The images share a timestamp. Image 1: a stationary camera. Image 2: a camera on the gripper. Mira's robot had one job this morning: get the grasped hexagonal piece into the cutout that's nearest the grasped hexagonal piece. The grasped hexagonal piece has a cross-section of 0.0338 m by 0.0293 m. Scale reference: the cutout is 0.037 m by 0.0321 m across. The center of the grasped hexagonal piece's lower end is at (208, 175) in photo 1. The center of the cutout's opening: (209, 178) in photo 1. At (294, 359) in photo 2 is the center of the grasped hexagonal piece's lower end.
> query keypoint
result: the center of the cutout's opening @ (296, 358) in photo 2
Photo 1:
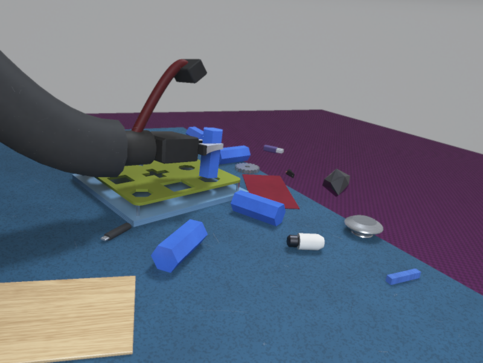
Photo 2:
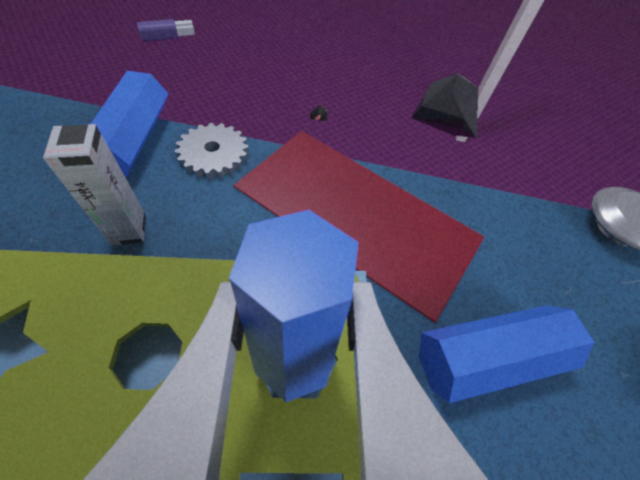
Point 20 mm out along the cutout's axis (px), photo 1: (210, 166)
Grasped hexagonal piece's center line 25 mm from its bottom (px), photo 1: (209, 160)
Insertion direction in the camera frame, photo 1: [-0.09, 0.94, 0.34]
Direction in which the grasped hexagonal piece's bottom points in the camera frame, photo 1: [-0.13, 0.95, 0.27]
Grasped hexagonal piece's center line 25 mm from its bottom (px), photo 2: (295, 337)
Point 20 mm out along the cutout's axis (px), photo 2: (297, 345)
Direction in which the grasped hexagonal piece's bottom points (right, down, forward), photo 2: [-0.07, 0.60, 0.79]
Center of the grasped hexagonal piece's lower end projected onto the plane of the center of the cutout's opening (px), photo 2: (294, 363)
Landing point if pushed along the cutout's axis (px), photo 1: (207, 178)
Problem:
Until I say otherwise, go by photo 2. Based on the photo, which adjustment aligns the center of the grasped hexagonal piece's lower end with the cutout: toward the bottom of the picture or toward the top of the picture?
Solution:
Up
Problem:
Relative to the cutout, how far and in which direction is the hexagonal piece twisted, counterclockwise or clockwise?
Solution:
It's twisted 21° counterclockwise.
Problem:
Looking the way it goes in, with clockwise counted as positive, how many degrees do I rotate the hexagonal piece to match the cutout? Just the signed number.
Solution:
+21
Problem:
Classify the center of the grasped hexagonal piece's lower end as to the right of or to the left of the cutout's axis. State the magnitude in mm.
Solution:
0.9 mm left
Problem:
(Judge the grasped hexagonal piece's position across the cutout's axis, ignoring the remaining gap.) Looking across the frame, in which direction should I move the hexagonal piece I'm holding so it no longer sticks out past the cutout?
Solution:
To the right.
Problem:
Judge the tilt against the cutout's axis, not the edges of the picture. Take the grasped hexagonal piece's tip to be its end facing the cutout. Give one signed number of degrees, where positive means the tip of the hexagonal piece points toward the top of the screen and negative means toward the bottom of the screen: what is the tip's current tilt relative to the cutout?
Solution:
-4
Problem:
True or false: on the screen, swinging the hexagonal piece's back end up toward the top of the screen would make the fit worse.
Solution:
True
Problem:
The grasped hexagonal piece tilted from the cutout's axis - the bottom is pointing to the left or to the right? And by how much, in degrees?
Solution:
1° right
